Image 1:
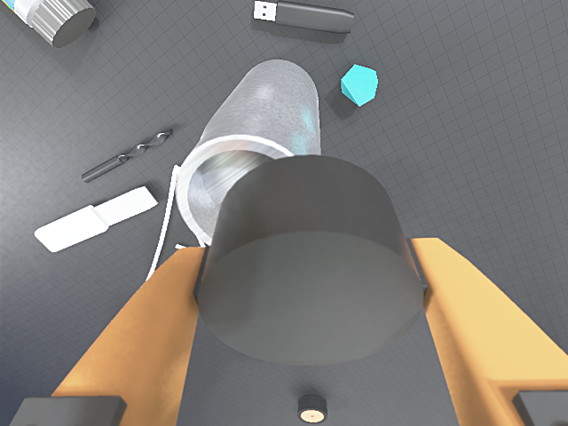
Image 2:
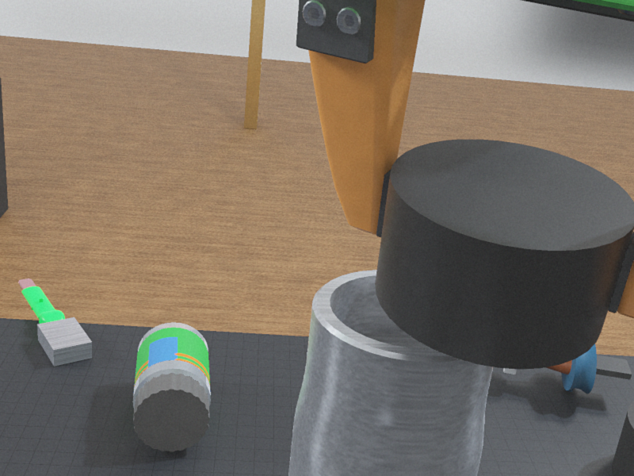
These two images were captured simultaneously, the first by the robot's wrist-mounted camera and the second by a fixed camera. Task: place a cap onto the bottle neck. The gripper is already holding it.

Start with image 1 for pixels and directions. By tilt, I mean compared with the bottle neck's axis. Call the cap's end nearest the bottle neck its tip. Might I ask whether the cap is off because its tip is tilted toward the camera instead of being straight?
Yes
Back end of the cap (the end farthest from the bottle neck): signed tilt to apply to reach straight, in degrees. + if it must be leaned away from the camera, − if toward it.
-6°
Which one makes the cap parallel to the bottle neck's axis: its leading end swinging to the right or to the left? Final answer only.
Right
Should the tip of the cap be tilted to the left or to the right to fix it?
The tip should be tilted to the right.
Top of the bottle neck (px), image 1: (245, 205)
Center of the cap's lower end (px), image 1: (305, 230)
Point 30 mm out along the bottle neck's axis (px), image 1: (226, 264)
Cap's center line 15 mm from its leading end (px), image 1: (306, 267)
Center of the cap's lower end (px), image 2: (486, 297)
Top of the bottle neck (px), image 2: (406, 308)
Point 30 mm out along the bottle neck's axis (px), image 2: (423, 199)
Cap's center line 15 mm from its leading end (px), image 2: (498, 243)
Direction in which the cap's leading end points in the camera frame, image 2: [-0.08, 0.86, 0.50]
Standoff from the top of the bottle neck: 10.8 mm
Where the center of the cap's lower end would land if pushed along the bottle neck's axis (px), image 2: (478, 337)
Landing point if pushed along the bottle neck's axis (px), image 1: (305, 211)
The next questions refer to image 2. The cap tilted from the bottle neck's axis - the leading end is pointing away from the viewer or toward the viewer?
Away
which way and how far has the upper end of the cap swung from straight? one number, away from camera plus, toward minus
-7°
